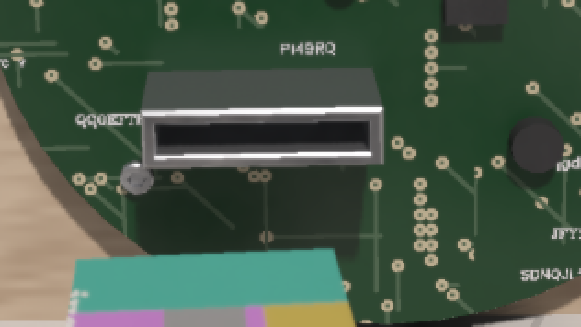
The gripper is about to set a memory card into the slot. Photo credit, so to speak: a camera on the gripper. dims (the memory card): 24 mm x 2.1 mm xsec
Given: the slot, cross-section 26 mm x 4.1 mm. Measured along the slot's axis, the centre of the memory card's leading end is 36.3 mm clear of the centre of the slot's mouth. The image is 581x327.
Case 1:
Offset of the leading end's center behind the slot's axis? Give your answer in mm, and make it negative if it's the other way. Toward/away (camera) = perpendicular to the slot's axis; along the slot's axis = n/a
-3

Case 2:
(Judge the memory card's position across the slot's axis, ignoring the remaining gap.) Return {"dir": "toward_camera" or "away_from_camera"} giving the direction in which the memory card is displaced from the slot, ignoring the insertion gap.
{"dir": "toward_camera"}

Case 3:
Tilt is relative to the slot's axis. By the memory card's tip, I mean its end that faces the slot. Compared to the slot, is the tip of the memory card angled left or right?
Left.

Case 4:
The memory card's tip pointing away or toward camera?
away

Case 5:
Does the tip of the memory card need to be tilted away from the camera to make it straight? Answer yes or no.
no
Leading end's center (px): (205, 263)
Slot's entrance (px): (262, 139)
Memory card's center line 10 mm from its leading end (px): (208, 316)
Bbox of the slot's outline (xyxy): [154, 121, 369, 156]
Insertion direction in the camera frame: [0.03, -0.18, 0.98]
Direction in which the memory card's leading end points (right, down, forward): [-0.03, -0.13, 0.99]
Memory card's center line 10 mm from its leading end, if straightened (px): (202, 322)
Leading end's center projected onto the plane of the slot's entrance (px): (213, 112)
